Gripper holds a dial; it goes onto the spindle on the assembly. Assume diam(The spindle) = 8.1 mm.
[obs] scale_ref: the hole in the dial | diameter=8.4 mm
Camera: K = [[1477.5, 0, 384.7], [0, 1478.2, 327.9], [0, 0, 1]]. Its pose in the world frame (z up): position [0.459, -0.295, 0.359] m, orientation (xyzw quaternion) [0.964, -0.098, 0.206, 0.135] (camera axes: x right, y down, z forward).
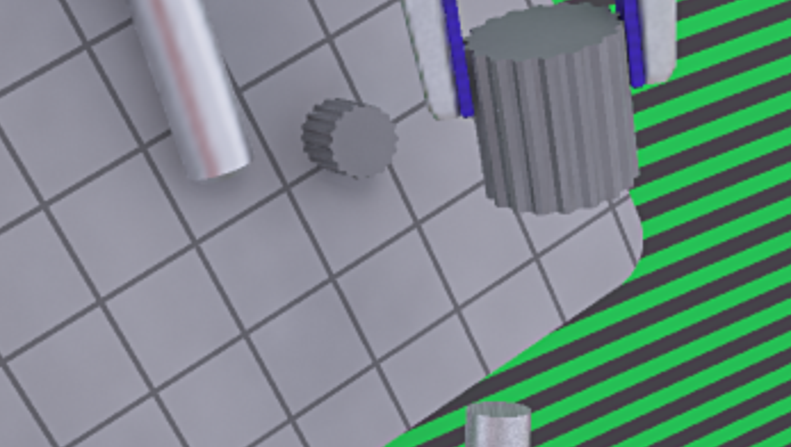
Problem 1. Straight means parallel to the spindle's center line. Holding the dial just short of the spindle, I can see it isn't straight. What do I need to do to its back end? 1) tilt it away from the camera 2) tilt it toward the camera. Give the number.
1
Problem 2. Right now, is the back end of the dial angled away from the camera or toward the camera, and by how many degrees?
Toward the camera, 20 degrees
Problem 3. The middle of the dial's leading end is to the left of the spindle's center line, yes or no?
no
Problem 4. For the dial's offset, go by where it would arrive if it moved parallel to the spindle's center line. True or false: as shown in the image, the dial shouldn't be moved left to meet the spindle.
False
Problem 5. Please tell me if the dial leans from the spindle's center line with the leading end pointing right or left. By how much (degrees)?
right, 9°
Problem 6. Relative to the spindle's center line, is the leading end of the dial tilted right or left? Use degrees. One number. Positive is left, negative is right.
-9
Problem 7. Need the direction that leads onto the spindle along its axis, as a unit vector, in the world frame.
[-0.19, -0.98, 0.03]
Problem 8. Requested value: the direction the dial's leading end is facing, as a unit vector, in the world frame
[0.13, -0.98, -0.17]
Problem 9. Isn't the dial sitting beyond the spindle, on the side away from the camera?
Yes
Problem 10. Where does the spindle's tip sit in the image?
[498, 409]
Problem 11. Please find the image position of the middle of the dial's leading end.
[561, 180]
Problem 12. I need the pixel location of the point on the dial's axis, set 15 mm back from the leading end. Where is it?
[546, 66]
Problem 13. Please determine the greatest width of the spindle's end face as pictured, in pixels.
65 px
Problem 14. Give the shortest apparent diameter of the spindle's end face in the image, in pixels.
16 px
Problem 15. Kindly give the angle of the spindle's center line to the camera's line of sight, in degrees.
76°
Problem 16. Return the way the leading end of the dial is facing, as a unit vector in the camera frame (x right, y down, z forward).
[0.17, 0.85, 0.49]
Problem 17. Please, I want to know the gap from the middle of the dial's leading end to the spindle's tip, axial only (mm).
28 mm
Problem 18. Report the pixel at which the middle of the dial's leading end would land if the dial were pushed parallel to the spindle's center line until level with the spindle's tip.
[551, 402]
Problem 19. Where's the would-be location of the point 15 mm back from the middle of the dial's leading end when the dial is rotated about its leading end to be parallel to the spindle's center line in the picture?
[567, 57]
